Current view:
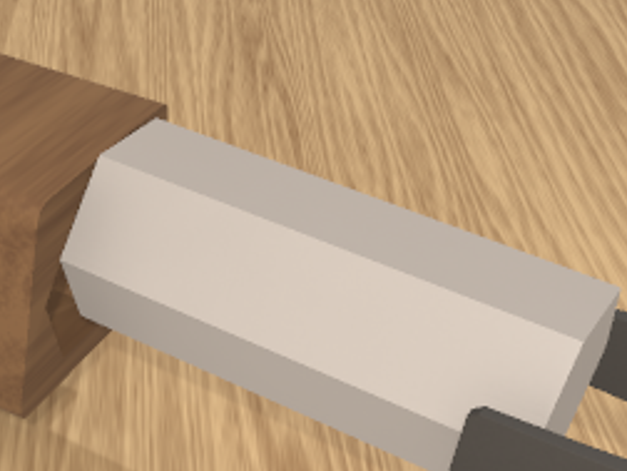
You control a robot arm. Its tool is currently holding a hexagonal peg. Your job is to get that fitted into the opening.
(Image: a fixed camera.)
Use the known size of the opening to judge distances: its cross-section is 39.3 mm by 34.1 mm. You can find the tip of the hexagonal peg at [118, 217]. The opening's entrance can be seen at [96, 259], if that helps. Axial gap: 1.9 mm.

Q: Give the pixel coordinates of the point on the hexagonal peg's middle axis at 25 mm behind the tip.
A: [236, 266]
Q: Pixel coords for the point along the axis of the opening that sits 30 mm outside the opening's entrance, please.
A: [243, 312]
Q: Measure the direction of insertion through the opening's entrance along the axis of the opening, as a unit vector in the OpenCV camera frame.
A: [-0.86, -0.35, 0.37]
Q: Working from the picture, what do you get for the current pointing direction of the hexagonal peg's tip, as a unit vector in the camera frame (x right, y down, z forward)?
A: [-0.81, -0.39, 0.43]
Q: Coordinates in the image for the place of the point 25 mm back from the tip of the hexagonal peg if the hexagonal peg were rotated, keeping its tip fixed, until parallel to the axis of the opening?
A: [241, 260]
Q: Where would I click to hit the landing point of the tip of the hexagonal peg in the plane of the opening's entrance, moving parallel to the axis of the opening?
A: [109, 214]
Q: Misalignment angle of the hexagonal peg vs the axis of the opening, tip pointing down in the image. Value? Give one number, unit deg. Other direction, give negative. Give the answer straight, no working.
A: -3
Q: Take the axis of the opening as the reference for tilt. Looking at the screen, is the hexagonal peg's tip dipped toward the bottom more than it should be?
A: No
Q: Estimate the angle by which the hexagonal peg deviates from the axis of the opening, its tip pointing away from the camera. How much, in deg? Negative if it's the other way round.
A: +4
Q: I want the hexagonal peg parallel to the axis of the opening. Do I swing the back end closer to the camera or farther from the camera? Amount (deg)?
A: 4 deg farther
